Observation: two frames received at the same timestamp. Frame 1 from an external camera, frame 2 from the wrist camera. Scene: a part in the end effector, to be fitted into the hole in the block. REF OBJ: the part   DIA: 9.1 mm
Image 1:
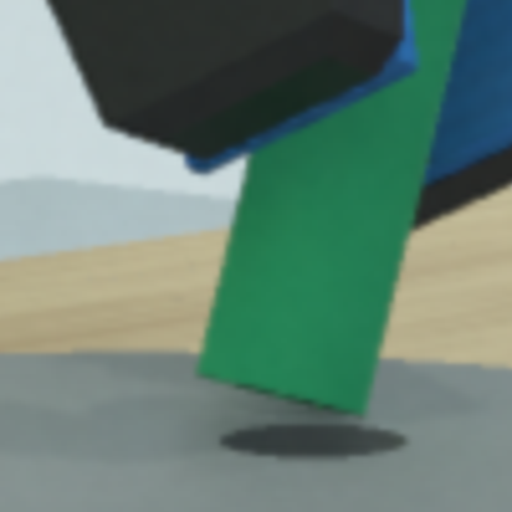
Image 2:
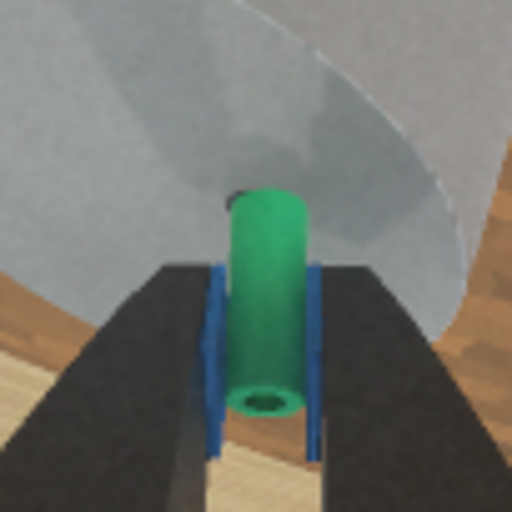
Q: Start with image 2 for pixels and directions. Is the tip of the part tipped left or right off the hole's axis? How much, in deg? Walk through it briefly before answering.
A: Tip at [269, 210]
20 mm back along its center line: [265, 361]
If it were straight, that would be at [207, 349]
The difference has a component of 57.3 px right
At about 9.11 px/mm, that's 57.3 / 9.11 = 6.3 mm
Its back end leans asin(6.3 / 20) = 18° that way, so its tip points left
Final answer: Left, 18°
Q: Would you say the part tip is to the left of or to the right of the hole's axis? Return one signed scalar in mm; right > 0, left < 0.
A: 0.6
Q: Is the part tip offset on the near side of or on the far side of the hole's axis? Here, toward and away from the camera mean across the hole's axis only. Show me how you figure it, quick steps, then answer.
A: Image 2: tip at [269, 210], hole at [261, 215]
Image 1: tip at [280, 395], hole at [313, 440]
Let g be the gap along the axis, d the offset away from image 2's camera, and s the offset to the right in image 2
s ≈ 0.6 mm
In image 2 it looks -1.0 mm out along the axis: 0.85 g + 0.52 d = -1.0
In image 1 it looks 2.3 mm out along the axis: 0.98 g - 0.16 d + 0.09 s = 2.3
Solving: g = 1.6 mm, d = -4.5 mm
Final answer: Near side
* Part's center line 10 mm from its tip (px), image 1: [325, 208]
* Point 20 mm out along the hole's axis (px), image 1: [310, 45]
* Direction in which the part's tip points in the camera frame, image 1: [-0.24, 0.97, 0.01]
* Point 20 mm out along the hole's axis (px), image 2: [201, 350]
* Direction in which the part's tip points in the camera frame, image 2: [0.00, -0.74, 0.68]
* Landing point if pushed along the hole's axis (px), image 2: [274, 199]
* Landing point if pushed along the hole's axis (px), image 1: [280, 426]
